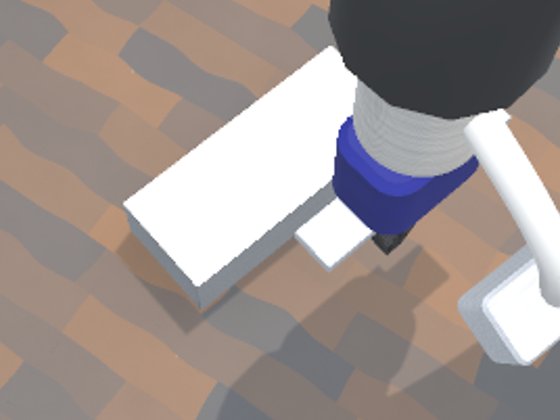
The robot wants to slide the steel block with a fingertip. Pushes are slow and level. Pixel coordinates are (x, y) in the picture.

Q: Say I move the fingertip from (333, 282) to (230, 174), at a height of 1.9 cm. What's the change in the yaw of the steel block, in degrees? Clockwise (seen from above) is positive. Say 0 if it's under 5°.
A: 23
